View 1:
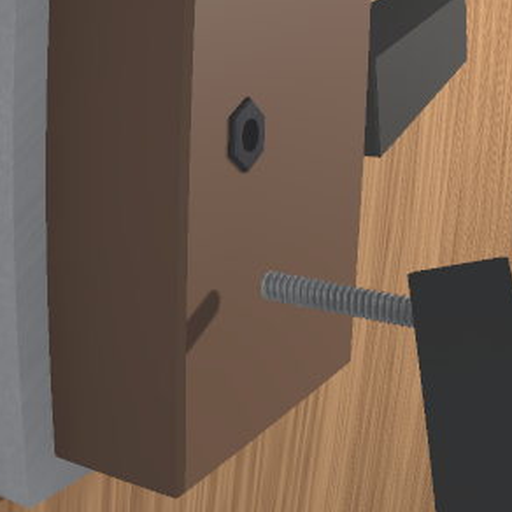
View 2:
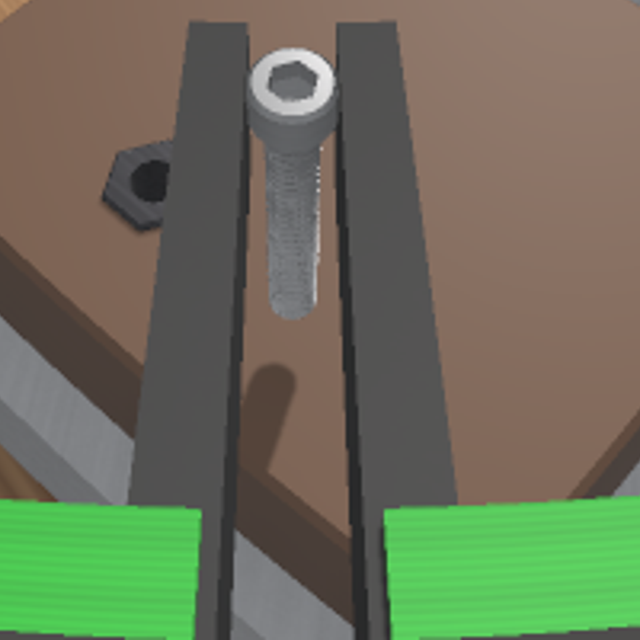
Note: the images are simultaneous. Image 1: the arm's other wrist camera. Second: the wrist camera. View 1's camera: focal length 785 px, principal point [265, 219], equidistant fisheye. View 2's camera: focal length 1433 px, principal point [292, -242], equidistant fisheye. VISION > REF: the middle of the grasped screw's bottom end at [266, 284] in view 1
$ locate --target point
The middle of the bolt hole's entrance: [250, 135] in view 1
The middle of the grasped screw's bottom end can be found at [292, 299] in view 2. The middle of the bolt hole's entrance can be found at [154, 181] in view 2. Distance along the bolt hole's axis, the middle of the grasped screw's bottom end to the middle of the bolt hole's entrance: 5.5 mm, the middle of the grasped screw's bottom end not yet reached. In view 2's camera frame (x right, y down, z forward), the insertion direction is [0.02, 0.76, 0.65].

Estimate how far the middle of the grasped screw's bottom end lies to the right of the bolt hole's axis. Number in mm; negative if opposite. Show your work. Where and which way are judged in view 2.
Tip at [292, 299], bolt hole at [154, 181]
Gap along the axis ≈ 5.5 mm
Pushed straight in, it lands at [293, 323]
Its miss has a component of 120.3 px to the right
Scale that way ≈ 9.07 px/mm
Offset = 120.3 / 9.07 = 13.3 mm
Final answer: 13.3
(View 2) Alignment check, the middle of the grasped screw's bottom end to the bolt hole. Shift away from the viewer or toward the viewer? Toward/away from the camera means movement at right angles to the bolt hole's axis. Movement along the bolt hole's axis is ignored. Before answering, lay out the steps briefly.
View 2: tip at [292, 299], bolt hole at [154, 181]
View 1: tip at [266, 284], bolt hole at [250, 135]
Let g be the gap along the axis, d the offset away from view 2's camera, and s the offset to the right in view 2
s ≈ 13.3 mm
In view 2 it looks -14.8 mm out along the axis: 0.55 g + 0.84 d - 0.06 s = -14.8
In view 1 it looks 4.4 mm out along the axis: 0.88 g + 0.27 d + 0.38 s = 4.4
Solving: g = 5.5 mm, d = -20.3 mm
Final answer: away
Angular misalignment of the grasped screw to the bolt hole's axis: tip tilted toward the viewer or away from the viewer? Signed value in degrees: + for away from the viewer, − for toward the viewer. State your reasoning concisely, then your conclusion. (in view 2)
If it were straight, the grasped screw would be seen about 28° from end-on
It's seen about 27° from end-on
Its tail end leans 28 - 27 = 1° toward the viewer, so its tip points away from the viewer
Final answer: 1
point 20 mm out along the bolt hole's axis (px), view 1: [363, 143]
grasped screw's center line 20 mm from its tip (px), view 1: [381, 306]
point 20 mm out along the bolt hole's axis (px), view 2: [136, 78]
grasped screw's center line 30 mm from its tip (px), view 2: [292, 144]
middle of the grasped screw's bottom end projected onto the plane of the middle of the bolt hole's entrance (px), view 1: [237, 279]
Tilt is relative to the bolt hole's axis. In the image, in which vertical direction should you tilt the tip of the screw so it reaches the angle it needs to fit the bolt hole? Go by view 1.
Down
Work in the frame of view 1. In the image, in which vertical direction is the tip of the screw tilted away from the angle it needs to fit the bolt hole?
Up
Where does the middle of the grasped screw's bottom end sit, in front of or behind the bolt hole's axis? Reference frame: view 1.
behind
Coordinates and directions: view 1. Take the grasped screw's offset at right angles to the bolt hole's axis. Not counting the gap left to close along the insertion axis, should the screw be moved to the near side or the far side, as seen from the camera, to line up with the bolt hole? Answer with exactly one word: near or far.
near
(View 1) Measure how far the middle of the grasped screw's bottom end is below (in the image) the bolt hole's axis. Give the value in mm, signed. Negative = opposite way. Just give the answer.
24.3
